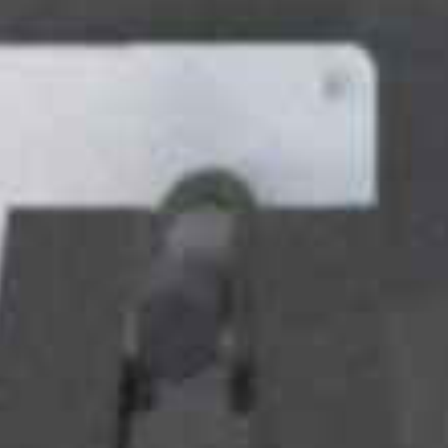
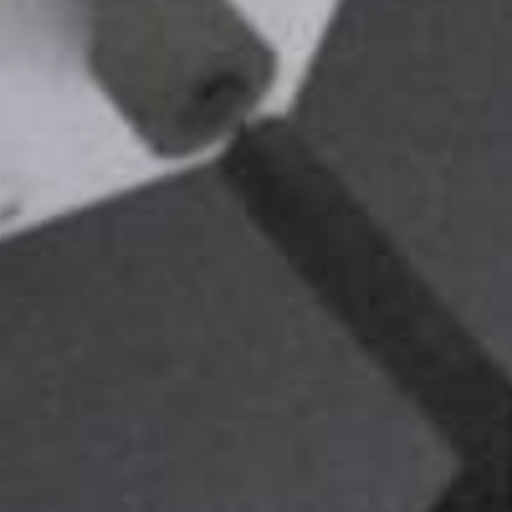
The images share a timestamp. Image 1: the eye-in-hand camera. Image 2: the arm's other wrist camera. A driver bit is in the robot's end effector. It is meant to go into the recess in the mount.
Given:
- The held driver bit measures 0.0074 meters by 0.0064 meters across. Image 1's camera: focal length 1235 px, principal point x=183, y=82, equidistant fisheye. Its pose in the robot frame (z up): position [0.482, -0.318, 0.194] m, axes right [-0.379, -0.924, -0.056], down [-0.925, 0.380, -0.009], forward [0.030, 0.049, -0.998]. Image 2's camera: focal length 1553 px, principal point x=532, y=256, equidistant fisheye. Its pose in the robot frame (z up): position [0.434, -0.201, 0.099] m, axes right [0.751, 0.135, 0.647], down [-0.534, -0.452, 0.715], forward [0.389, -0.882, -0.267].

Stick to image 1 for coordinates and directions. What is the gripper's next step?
It's lined up and straight, so slide it straight in.
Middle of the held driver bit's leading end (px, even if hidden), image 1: x=207, y=228
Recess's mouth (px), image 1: x=208, y=224
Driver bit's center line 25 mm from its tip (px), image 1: x=198, y=255
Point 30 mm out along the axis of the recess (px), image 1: x=197, y=256
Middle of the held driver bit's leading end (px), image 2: x=246, y=142
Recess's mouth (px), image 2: x=213, y=102
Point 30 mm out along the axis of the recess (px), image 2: x=448, y=379
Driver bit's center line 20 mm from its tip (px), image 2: x=402, y=327
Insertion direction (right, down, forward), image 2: [-0.65, -0.71, 0.27]
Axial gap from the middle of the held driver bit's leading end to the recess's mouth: 4.6 mm
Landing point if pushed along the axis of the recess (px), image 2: x=213, y=103
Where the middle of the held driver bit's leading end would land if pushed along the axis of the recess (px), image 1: x=208, y=224

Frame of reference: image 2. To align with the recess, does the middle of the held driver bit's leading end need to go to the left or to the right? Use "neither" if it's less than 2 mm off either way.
neither

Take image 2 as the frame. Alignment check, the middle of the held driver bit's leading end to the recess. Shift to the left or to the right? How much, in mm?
0.0 mm
